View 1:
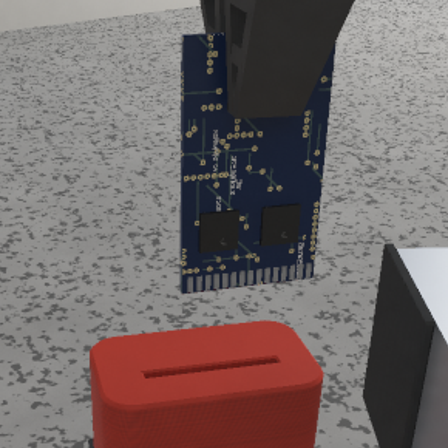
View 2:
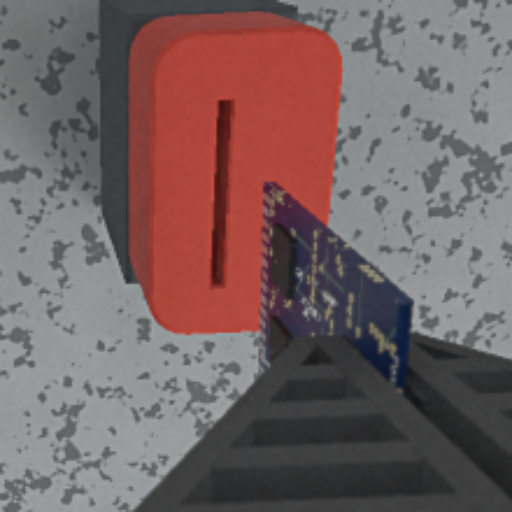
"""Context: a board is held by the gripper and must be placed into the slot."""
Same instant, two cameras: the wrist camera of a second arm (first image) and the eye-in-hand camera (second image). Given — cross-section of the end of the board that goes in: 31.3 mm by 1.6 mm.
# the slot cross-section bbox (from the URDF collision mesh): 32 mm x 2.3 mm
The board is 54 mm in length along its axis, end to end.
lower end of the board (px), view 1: (247, 284)
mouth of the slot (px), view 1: (211, 366)
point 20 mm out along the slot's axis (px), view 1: (214, 289)
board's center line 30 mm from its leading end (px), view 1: (254, 155)
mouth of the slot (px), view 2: (221, 197)
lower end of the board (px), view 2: (265, 280)
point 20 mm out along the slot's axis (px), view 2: (247, 229)
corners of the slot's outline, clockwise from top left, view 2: (218, 101), (232, 100), (223, 286), (210, 286)
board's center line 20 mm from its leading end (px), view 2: (301, 325)
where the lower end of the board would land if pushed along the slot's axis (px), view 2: (240, 245)
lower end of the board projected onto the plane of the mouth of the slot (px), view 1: (242, 354)
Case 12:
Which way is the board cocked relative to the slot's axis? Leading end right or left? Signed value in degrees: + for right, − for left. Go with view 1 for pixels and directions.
+0.6
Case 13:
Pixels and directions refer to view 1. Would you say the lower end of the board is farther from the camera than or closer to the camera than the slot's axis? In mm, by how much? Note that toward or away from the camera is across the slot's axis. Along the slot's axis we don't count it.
farther, 6.2 mm
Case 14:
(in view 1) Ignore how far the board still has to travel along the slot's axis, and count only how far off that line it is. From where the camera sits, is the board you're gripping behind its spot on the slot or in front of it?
Behind
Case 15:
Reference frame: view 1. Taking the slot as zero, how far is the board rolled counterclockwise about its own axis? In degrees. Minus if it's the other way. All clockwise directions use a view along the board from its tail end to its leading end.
+1.9
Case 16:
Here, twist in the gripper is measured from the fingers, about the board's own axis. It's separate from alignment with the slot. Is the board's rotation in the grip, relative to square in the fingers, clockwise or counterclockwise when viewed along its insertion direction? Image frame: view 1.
Counterclockwise
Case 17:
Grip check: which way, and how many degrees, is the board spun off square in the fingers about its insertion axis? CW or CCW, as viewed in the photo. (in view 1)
CCW 1.9°
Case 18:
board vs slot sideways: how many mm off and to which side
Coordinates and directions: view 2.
4.1 mm, right
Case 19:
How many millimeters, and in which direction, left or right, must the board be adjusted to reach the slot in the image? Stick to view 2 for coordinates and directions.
4.1 mm, left
